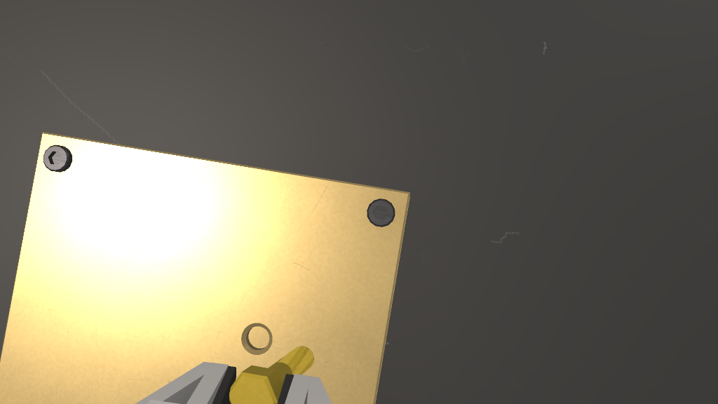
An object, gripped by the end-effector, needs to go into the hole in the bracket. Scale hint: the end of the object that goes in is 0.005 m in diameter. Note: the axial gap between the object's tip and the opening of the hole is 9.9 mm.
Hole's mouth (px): [256, 338]
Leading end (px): [302, 357]
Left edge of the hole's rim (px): [245, 338]
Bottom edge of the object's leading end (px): [303, 369]
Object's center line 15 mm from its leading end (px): [276, 378]
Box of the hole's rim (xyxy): [245, 326, 268, 350]
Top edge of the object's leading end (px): [302, 345]
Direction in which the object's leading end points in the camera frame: [0.23, -0.01, 0.97]
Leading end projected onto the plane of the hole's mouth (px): [310, 348]
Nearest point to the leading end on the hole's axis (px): [245, 347]
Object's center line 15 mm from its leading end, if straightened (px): [289, 374]
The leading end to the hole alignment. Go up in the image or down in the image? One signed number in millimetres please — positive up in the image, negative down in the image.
2
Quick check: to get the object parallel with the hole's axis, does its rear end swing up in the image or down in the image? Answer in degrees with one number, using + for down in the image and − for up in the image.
-3
